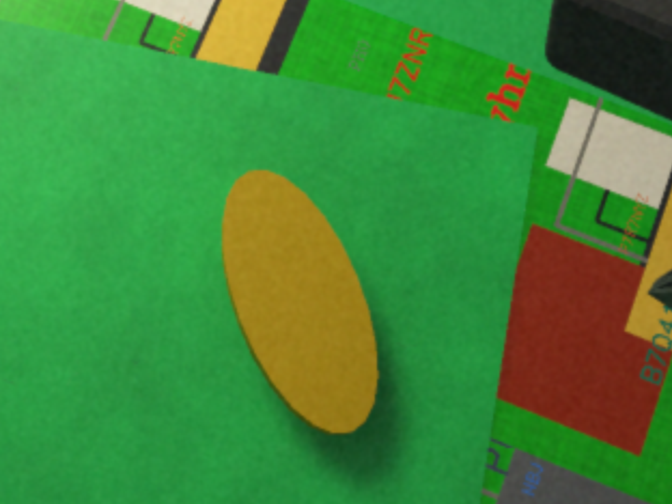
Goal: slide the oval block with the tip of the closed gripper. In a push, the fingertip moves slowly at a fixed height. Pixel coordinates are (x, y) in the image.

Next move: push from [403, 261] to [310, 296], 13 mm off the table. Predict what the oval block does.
It slides along with almost no turn.
